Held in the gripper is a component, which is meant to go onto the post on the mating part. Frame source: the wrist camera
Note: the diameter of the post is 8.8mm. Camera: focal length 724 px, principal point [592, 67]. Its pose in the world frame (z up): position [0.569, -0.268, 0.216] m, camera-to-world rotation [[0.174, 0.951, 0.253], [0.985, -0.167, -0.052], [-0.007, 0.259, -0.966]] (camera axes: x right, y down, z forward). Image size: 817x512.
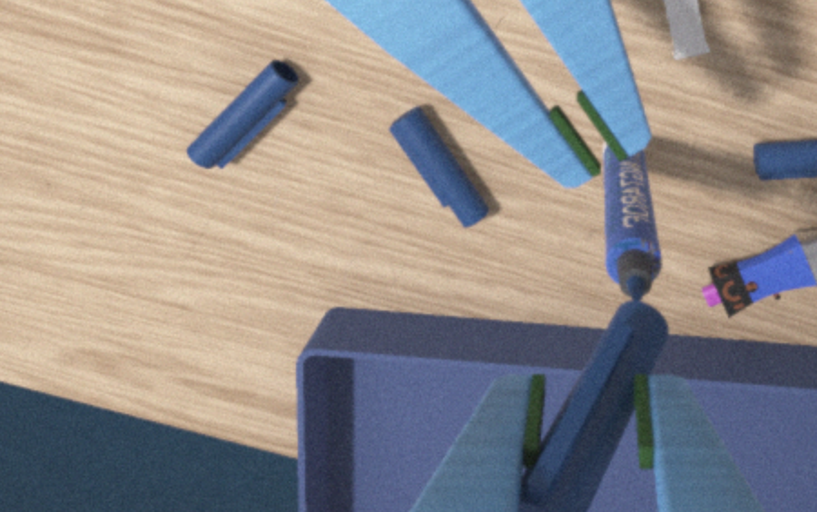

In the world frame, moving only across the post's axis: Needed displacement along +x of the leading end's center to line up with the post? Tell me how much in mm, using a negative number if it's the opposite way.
+7.7

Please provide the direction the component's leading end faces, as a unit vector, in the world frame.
[-0.09, 0.42, -0.90]

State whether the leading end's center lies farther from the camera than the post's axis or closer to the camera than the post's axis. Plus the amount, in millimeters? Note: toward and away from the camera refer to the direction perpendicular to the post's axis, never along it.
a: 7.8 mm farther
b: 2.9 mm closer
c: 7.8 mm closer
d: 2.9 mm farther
c

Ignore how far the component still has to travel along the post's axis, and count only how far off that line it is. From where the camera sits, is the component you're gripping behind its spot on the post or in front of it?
In front

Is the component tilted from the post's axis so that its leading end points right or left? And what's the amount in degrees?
right, 25°

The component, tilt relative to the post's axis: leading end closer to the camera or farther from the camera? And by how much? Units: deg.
closer, 8°

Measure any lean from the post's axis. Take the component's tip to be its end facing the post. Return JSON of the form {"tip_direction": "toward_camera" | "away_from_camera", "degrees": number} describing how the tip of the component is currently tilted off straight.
{"tip_direction": "toward_camera", "degrees": 8}

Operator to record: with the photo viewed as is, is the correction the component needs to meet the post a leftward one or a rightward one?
Leftward

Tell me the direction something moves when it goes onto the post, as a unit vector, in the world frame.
[0.00, 0.00, -1.00]
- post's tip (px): [637, 296]
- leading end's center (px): [642, 322]
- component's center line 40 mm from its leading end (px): [551, 500]
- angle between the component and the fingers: 26°
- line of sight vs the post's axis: 33°
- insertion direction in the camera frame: [0.01, -0.26, 0.97]
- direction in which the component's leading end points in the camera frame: [0.41, -0.39, 0.83]

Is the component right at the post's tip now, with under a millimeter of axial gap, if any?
no
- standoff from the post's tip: 21.3 mm
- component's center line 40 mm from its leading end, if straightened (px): [659, 487]
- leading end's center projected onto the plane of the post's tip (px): [637, 266]
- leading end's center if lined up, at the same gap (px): [642, 356]
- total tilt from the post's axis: 26°
